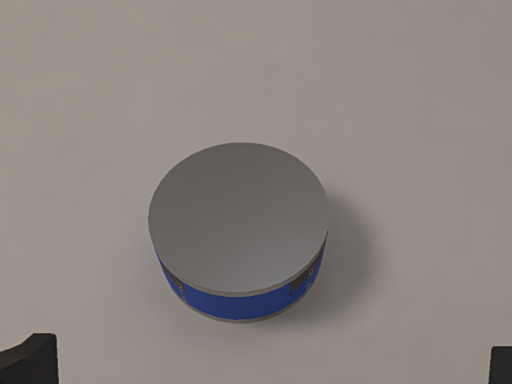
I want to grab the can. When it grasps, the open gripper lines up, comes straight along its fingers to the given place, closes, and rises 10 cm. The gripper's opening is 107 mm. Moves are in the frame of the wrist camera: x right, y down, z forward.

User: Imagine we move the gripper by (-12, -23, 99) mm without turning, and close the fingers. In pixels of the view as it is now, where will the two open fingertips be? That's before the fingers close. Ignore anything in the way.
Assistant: (123, 234) and (354, 239)

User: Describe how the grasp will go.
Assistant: It's held firmly, and lifts cleanly.
